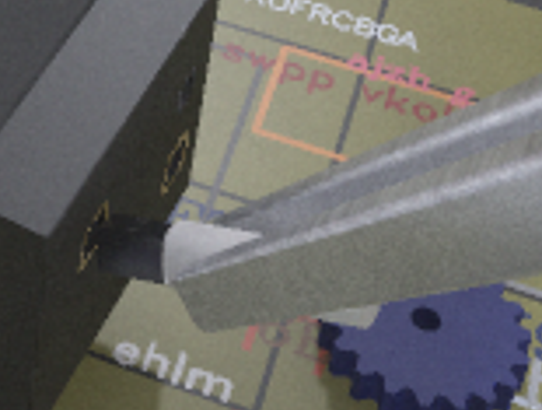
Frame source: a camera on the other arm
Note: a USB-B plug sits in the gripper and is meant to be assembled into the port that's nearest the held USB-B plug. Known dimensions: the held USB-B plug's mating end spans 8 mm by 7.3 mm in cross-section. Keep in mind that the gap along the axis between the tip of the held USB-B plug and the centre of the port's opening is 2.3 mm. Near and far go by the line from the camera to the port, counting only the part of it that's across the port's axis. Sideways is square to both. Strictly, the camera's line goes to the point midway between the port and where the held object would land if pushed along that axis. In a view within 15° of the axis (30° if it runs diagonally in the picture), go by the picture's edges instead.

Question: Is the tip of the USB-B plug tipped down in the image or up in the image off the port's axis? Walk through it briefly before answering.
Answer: Tip at [106, 239]
10 mm back along its center line: [162, 251]
If it were straight, that would be at [162, 266]
The difference has a component of 13.9 px up in the image
At about 6.34 px/mm, that's 13.9 / 6.34 = 2.2 mm
Its tail end leans asin(2.2 / 10) = 13° that way, so its tip points down in the image
Answer: Down

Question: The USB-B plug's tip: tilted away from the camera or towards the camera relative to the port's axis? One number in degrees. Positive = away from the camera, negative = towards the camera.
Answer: 13

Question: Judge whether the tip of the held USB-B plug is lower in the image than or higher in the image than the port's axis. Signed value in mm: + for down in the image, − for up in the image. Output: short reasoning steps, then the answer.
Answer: Tip at [106, 239], port at [94, 233]
Gap along the axis ≈ 2.3 mm
Pushed straight in, it lands at [94, 234]
Its miss has a component of 0.7 px down in the image
Scale that way ≈ 6.22 px/mm
Offset = 0.7 / 6.22 = 0.1 mm
Answer: 0.1

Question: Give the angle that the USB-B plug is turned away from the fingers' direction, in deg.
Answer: 26
